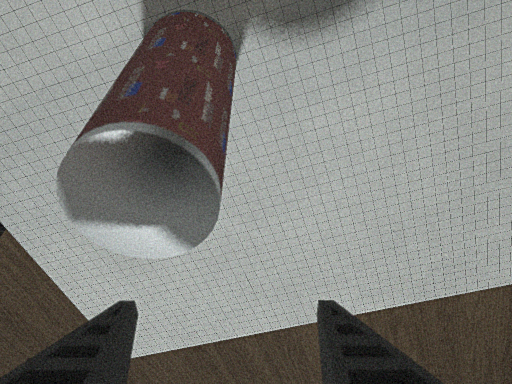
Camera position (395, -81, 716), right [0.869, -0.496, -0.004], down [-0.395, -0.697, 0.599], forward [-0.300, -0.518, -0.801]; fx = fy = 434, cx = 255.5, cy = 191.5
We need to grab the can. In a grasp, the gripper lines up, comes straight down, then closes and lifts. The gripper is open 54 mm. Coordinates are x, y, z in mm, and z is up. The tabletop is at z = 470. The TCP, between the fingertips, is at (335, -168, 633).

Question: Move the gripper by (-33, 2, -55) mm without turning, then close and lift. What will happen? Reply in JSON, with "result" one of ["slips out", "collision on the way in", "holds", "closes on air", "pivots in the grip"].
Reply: {"result": "slips out"}
